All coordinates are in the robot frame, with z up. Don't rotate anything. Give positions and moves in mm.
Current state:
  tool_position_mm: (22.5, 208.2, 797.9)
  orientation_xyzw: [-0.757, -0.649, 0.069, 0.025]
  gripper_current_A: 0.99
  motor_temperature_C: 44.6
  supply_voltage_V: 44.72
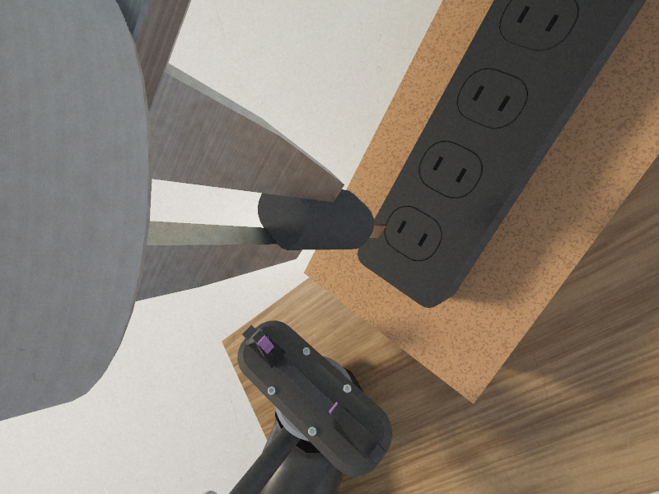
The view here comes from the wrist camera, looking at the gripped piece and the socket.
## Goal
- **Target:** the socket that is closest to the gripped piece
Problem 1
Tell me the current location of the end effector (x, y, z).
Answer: (22.5, 208.2, 797.9)
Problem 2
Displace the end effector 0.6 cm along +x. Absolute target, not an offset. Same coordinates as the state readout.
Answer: (28.5, 208.2, 797.9)
